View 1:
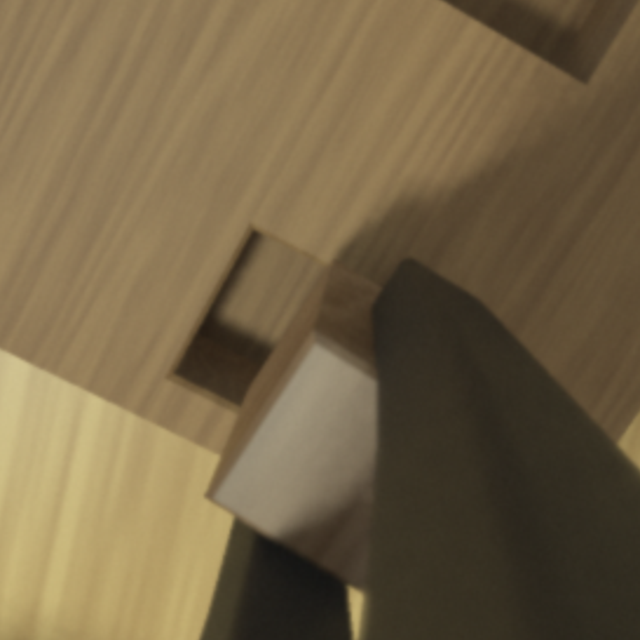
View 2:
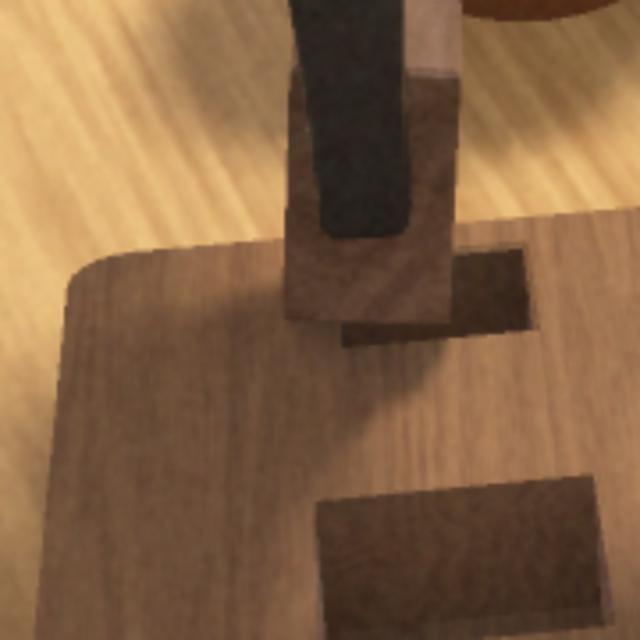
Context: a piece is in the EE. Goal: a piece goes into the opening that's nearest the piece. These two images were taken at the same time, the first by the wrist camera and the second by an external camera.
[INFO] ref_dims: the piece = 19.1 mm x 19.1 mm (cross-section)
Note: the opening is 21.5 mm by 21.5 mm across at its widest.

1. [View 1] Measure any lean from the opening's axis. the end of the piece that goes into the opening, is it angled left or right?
right

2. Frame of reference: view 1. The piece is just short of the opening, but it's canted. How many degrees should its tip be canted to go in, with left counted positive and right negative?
+4°

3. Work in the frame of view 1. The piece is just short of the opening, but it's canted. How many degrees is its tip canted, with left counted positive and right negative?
-4°

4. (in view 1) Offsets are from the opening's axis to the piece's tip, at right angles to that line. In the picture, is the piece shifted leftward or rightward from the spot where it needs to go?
It's shifted rightward.

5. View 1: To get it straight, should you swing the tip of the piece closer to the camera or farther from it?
closer

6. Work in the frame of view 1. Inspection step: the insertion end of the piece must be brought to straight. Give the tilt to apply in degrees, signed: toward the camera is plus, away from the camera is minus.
5°

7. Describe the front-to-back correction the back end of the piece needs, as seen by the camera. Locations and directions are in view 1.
Leaning away from the camera

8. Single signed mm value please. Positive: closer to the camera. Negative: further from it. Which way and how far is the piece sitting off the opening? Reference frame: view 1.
-1.1

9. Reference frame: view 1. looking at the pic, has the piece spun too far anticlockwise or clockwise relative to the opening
clockwise

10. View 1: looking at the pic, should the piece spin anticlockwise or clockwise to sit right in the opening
anticlockwise
